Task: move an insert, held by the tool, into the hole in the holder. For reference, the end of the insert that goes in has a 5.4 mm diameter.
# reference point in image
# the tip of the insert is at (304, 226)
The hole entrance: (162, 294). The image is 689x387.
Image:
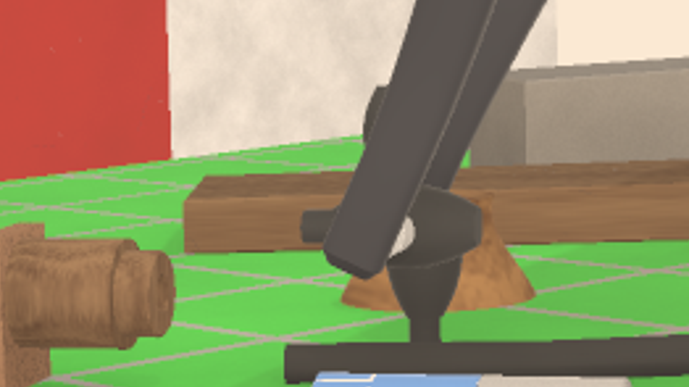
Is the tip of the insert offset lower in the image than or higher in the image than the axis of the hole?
higher
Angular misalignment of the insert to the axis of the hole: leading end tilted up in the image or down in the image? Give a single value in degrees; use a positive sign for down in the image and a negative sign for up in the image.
0
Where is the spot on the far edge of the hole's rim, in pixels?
(168, 293)
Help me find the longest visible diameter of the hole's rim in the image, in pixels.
38 px
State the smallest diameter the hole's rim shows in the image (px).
12 px
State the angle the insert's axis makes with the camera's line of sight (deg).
74 deg
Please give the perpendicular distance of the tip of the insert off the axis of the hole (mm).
10.7 mm
